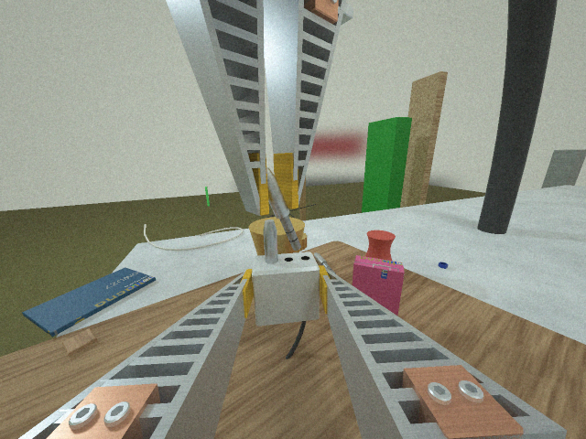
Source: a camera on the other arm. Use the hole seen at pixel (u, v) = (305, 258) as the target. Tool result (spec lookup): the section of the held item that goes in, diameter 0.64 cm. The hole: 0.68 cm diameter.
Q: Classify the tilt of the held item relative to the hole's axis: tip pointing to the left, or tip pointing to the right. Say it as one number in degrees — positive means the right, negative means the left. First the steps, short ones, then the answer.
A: Tip at [297, 248]
50 mm back along its center line: [271, 187]
If it were straight, that would be at [296, 177]
The difference has a component of 23.7 px to the left
At about 1.59 px/mm, that's 23.7 / 1.59 = 14.9 mm
Its back end leans asin(14.9 / 50) = 17° that way, so its tip points to the right
Final answer: +17

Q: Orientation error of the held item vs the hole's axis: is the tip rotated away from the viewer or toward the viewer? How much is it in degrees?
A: 16° away

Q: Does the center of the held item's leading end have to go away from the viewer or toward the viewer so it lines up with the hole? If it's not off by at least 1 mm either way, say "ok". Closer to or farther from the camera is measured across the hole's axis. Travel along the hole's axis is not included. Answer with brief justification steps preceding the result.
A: Tip at [297, 248], hole at [305, 258]
Gap along the axis ≈ 11.3 mm
Pushed straight in, it lands at [297, 262]
Its miss has a component of 4.3 px toward the viewer
Scale that way ≈ 0.62 px/mm
Offset = 4.3 / 0.62 = 6.9 mm
Final answer: away
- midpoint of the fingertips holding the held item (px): [272, 209]
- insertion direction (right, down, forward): [0.02, 0.96, 0.28]
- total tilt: 23°
